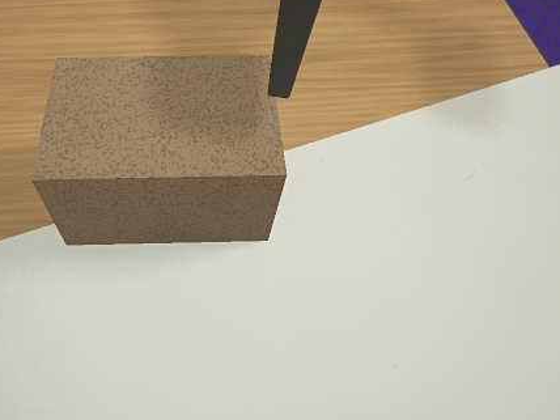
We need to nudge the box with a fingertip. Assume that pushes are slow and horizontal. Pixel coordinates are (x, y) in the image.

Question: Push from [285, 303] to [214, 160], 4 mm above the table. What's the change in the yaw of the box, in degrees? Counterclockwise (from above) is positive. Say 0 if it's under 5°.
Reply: 47

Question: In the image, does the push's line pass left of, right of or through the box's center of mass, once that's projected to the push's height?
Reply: Right of it

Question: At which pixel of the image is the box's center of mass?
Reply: [165, 152]
